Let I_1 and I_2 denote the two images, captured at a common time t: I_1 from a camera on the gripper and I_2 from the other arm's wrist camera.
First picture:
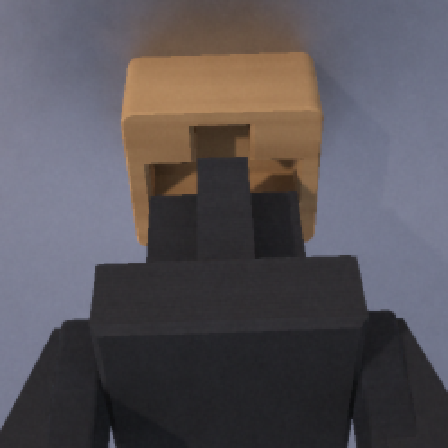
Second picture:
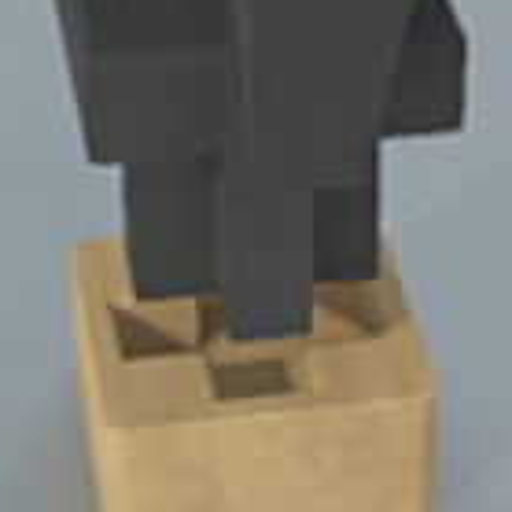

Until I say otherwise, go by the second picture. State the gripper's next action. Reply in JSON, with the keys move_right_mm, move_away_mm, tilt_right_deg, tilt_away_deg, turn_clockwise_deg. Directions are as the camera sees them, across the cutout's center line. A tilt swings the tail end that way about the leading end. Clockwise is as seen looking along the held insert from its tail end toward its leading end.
{"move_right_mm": -0.5, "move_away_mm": 0.1, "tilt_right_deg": 0, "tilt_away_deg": 0, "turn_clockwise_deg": 0}
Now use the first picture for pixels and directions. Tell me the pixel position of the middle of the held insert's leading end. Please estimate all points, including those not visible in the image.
x=224, y=210
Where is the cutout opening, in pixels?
x=224, y=183
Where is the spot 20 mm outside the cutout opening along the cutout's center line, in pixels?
x=226, y=277
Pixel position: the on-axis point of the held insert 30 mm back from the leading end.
x=230, y=371
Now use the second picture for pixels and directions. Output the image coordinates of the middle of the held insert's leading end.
x=251, y=268
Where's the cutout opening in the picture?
x=247, y=315
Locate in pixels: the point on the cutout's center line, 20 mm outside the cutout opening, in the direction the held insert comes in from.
x=245, y=144
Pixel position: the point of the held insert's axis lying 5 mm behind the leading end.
x=250, y=225
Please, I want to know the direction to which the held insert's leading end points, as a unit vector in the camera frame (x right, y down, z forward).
[-0.02, 0.80, 0.59]
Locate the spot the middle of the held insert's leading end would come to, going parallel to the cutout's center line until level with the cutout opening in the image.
x=252, y=315
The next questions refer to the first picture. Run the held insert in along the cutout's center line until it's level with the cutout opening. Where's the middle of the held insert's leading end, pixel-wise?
x=223, y=185
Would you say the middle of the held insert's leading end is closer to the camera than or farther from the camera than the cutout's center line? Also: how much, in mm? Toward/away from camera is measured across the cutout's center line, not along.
farther, 0.4 mm
